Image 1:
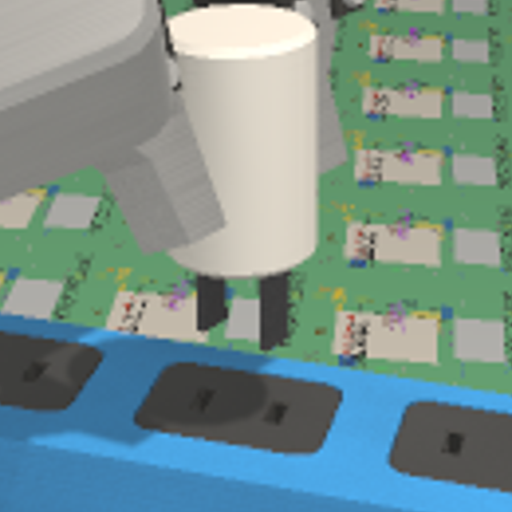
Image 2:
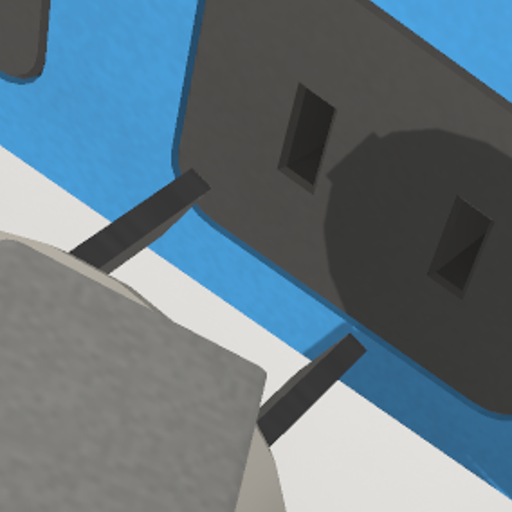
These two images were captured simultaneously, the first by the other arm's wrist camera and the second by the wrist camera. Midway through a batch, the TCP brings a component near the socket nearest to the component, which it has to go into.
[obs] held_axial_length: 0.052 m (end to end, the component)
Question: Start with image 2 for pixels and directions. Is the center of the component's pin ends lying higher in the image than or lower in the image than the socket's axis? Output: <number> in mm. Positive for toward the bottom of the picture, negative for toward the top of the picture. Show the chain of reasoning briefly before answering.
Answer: Tip at (260, 281), socket at (383, 195)
Gap along the axis ≈ 13.2 mm
Pushed straight in, it lands at (384, 196)
Its miss has a component of 1.9 px toward the bottom of the picture
Scale that way ≈ 15.46 px/mm
Offset = 1.9 / 15.46 = 0.1 mm
=> 0.1
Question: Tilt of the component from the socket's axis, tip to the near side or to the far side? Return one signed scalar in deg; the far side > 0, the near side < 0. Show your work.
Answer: Tip at (260, 281)
10 mm back along its center line: (156, 367)
If it were straight, that would be at (144, 360)
The difference has a component of 3.8 px to the near side
At about 10.27 px/mm, that's 3.8 / 10.27 = 0.4 mm
Its back end leans asin(0.4 / 10) = 2° that way, so its tip points to the far side
=> 2
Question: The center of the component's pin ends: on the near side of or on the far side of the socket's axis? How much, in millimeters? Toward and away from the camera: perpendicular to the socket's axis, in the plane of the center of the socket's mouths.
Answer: 0.0 mm
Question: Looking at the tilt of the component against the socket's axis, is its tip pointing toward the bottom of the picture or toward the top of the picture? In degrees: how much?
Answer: 4 deg up
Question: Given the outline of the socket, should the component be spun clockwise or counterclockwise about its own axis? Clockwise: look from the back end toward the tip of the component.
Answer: counterclockwise
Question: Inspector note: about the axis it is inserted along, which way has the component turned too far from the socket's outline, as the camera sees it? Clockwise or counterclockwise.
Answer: clockwise
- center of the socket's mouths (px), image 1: (239, 405)
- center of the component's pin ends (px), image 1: (243, 335)
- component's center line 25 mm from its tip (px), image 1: (240, 192)
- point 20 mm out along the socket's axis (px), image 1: (246, 298)
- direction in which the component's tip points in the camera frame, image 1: [0.03, 0.86, 0.50]
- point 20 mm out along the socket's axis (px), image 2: (182, 331)
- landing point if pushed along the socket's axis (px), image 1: (239, 405)
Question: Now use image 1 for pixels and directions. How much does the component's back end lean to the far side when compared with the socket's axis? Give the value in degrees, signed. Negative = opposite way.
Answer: 1
